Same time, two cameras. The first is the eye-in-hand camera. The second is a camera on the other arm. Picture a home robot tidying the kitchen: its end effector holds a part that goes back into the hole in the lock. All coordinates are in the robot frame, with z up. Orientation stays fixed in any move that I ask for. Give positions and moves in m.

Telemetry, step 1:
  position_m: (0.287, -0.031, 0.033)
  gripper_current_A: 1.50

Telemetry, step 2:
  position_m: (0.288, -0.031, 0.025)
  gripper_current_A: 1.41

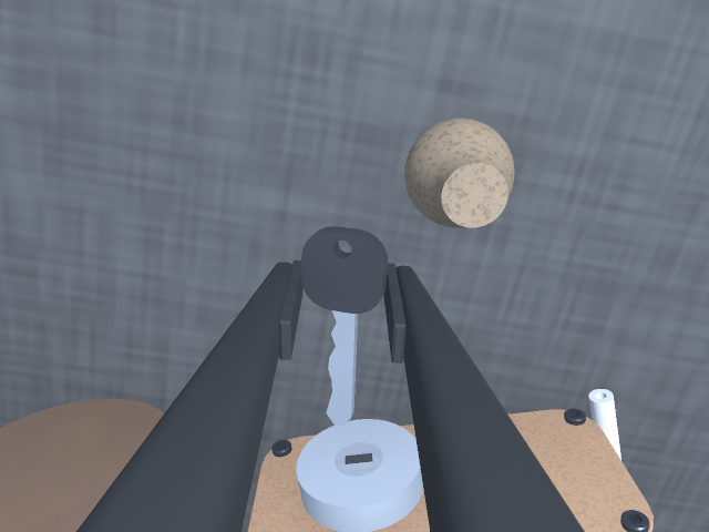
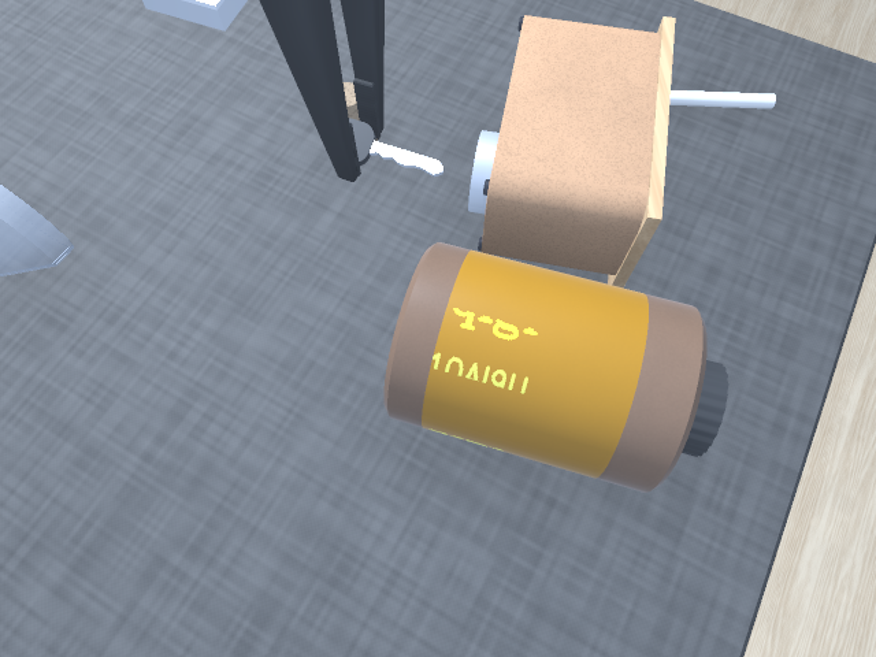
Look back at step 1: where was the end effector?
(0.287, -0.031, 0.033)
